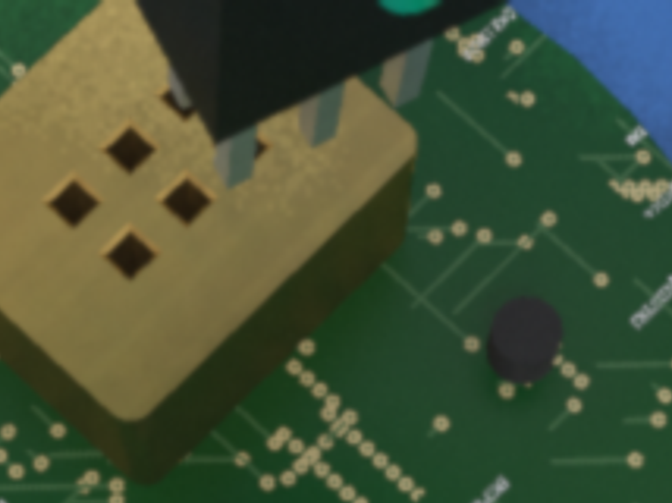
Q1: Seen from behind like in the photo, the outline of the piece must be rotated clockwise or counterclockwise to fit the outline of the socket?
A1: counterclockwise
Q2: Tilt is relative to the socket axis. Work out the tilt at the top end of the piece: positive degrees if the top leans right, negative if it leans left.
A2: +3°
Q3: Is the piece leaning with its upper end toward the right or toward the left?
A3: Its upper end is leaning toward the right.
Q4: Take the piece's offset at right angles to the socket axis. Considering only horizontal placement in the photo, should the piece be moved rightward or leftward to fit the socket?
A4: It should be moved leftward.
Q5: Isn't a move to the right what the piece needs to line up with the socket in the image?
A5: No
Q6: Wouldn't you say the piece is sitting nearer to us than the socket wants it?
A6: Yes
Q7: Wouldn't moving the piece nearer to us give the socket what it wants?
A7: No
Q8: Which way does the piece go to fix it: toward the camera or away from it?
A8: Away from the camera, 5.8 mm.
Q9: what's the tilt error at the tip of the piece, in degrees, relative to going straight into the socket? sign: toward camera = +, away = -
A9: -3°
